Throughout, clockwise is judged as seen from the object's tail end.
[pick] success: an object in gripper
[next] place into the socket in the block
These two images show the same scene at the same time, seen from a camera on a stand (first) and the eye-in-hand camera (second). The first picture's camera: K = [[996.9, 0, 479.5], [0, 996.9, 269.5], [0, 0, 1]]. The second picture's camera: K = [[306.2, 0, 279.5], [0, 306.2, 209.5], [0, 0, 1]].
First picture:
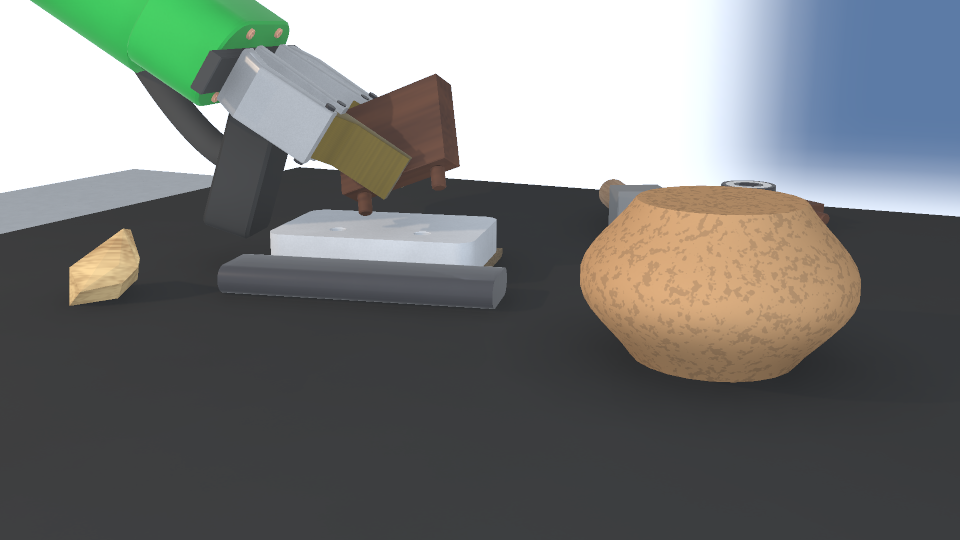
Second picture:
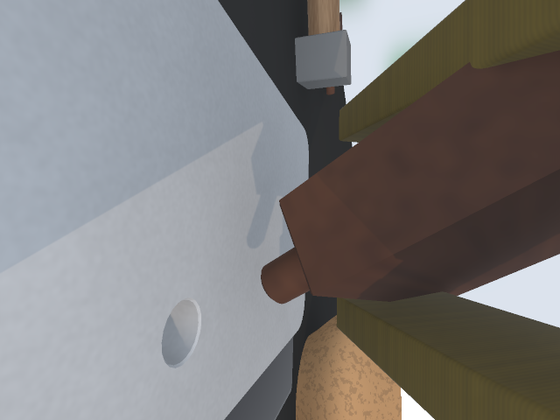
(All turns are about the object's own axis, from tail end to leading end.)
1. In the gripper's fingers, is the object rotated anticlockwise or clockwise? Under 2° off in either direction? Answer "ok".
clockwise

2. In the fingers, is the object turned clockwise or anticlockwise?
clockwise
